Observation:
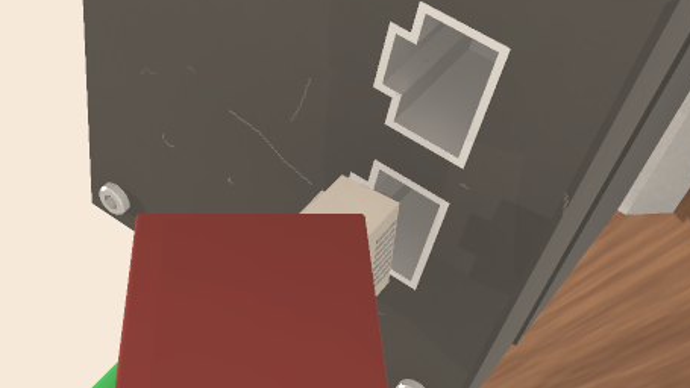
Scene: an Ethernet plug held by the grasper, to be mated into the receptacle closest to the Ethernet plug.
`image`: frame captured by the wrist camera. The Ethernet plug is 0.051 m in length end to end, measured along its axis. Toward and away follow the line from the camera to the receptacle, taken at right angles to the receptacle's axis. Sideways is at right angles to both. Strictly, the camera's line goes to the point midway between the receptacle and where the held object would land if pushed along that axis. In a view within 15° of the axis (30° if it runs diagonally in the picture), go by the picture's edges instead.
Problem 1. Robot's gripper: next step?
Tilt the Ethernet plug's tail end 3 deg nearer to the camera, pivoting on its tip. Turn it 7 deg clockwise, as seen from its tail end. Move the Ethernet plug 2.0 mm to the right and 3.1 mm further from the camera. Then push it straight in.

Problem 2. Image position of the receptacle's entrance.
[395, 227]

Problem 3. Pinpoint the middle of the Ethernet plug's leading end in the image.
[367, 229]

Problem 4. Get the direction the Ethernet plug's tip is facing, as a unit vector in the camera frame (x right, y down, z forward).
[0.60, -0.65, 0.46]

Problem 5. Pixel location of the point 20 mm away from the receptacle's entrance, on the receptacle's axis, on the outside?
[287, 343]

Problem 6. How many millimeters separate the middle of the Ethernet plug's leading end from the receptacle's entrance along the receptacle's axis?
5.5 mm

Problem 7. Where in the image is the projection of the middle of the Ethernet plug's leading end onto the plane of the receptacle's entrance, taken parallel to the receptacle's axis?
[395, 199]

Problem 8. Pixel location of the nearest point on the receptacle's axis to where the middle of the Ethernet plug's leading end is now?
[368, 256]
